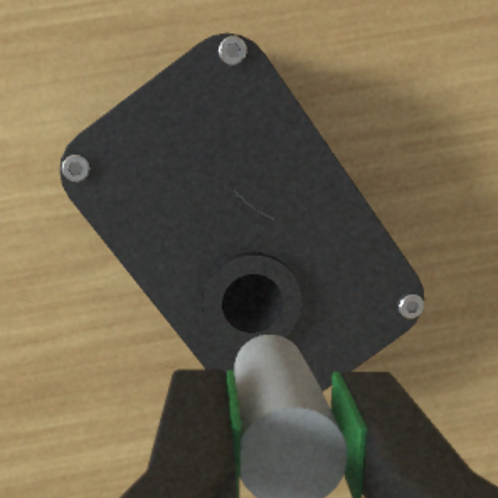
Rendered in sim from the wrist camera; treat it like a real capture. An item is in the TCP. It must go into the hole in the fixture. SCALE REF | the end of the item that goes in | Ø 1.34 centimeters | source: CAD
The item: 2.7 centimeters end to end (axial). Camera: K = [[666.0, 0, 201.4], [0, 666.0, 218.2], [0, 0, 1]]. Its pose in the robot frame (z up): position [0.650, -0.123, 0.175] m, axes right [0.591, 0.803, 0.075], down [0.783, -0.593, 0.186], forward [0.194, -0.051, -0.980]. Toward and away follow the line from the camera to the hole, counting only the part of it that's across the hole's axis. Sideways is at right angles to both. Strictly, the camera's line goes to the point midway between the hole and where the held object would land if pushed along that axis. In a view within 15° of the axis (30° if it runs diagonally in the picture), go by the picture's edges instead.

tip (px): (269, 367)
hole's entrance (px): (252, 303)
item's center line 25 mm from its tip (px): (289, 448)
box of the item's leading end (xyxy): [234, 334, 303, 398]
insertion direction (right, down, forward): [-0.08, -0.19, 0.98]
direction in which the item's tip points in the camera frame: [-0.01, -0.21, 0.98]
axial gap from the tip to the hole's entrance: 38 mm
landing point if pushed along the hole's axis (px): (239, 297)
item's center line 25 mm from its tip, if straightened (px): (302, 444)

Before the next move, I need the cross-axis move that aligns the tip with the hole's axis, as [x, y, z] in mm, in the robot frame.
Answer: [3.0, 1.6, 0.0]

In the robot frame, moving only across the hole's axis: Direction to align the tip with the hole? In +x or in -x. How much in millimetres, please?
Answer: +x, 3 mm

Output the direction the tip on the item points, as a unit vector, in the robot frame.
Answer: [0.02, 0.07, -1.00]
